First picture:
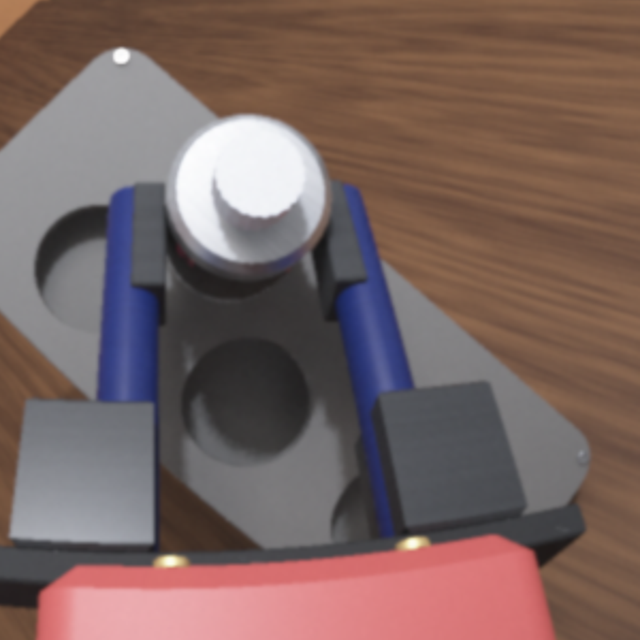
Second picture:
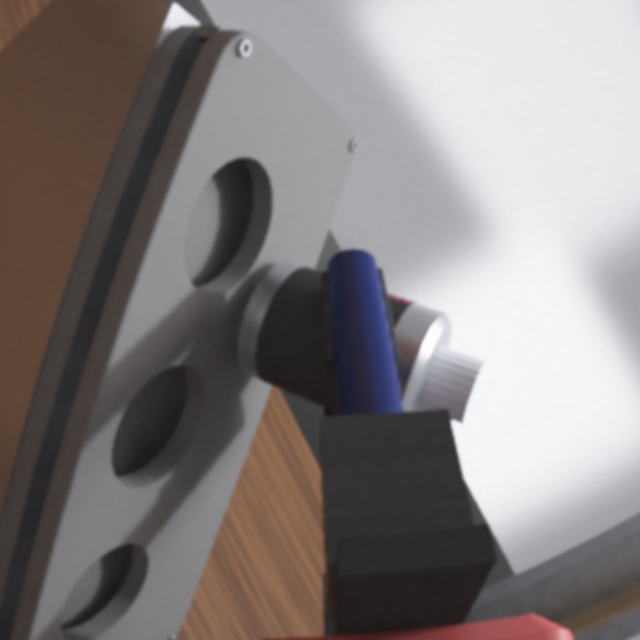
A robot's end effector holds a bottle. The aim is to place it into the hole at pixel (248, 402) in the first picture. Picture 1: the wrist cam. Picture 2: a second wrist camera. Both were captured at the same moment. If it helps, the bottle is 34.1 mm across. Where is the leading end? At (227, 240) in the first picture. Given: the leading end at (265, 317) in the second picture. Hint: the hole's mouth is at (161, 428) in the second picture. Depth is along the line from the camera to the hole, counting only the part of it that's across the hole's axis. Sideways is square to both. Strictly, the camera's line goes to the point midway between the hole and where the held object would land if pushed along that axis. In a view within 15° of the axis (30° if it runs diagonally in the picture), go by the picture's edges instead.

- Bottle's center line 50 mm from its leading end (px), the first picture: (252, 189)
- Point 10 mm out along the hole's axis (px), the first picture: (253, 405)
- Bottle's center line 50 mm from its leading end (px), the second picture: (432, 377)
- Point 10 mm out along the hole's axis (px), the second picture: (191, 446)
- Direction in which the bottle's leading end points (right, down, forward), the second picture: [-0.86, -0.27, 0.43]
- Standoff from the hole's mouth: 2.1 mm
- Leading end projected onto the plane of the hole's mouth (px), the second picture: (259, 314)
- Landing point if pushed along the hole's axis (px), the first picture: (226, 241)
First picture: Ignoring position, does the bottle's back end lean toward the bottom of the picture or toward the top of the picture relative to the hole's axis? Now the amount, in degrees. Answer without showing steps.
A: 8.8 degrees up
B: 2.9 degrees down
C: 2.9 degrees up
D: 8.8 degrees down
C
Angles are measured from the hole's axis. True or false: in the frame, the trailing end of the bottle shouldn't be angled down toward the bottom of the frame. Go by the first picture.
False
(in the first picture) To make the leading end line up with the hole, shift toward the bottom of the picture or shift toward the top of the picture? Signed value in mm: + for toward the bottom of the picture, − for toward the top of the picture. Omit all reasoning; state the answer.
+43.7
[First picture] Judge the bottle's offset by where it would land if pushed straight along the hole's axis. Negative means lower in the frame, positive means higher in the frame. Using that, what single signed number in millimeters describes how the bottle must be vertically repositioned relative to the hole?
-43.7 mm
